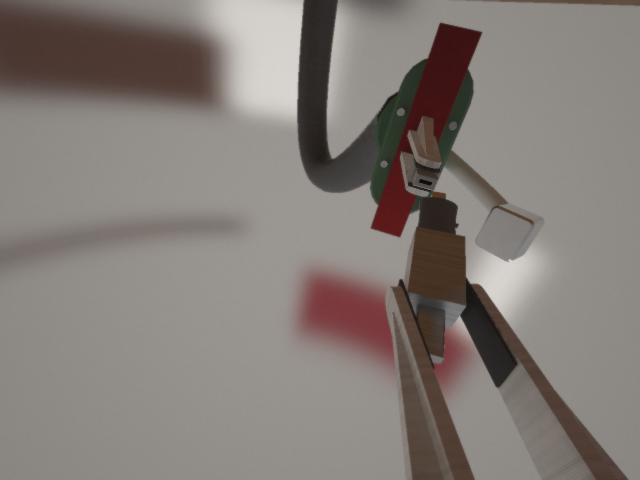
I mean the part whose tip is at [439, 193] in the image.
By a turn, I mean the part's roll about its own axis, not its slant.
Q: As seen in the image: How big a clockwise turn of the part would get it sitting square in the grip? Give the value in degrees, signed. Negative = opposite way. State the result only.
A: 2

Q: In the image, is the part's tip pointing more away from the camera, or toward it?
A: away
